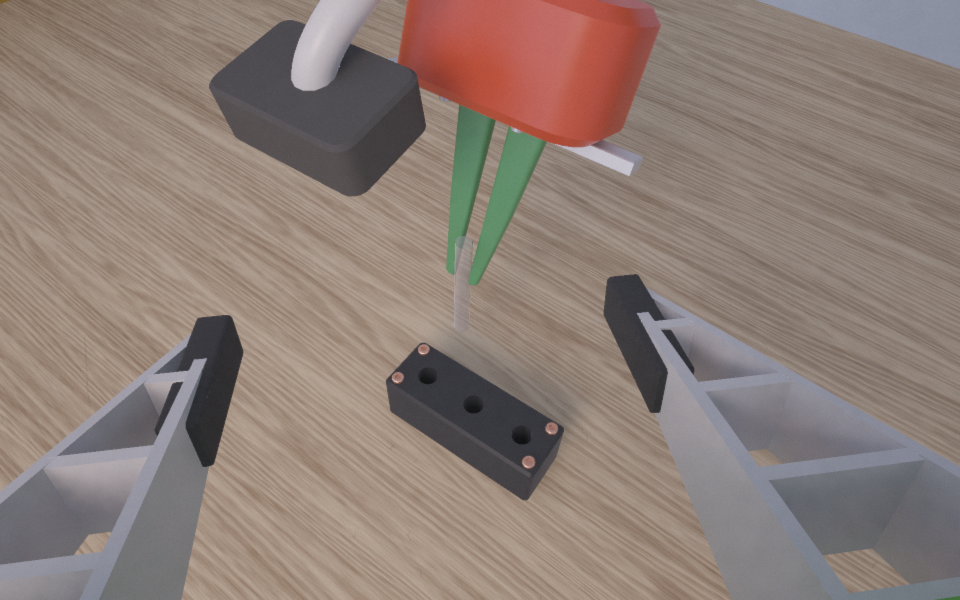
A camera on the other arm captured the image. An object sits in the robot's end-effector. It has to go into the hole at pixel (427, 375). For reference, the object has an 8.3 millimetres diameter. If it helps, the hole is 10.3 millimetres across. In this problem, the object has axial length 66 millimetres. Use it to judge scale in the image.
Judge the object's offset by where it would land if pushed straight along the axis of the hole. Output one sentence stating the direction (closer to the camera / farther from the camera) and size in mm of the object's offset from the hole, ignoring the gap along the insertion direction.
The object is 26.7 mm farther from the camera.
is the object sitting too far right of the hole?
yes
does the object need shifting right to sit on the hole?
no
